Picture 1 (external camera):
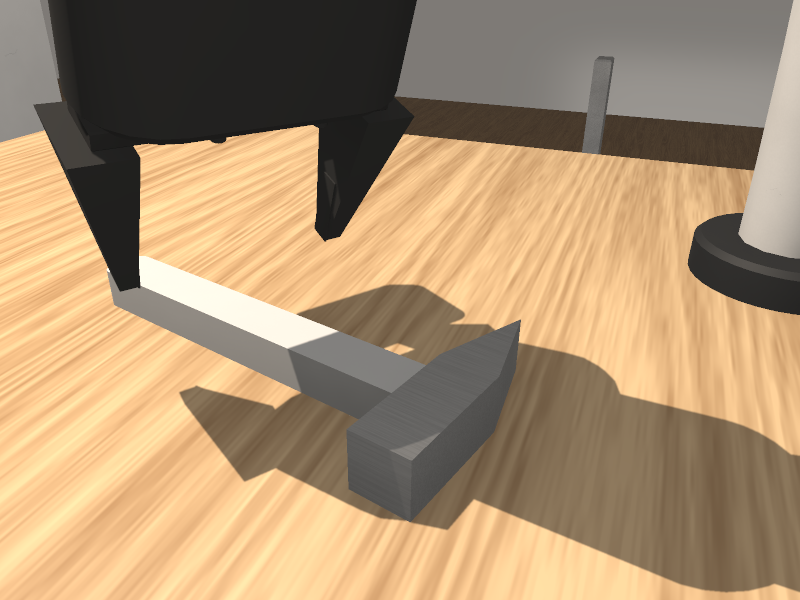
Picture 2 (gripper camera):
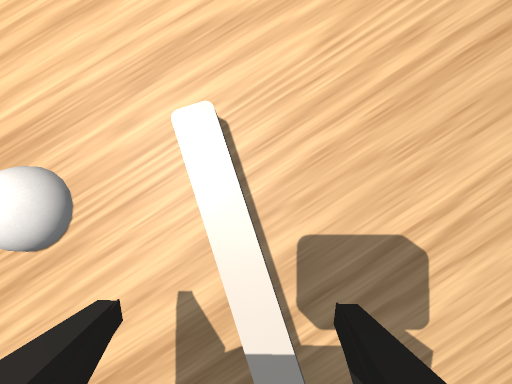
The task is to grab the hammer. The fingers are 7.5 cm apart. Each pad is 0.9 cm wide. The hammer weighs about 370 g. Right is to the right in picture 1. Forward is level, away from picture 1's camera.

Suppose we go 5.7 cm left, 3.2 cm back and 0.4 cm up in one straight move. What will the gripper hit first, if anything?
Nothing
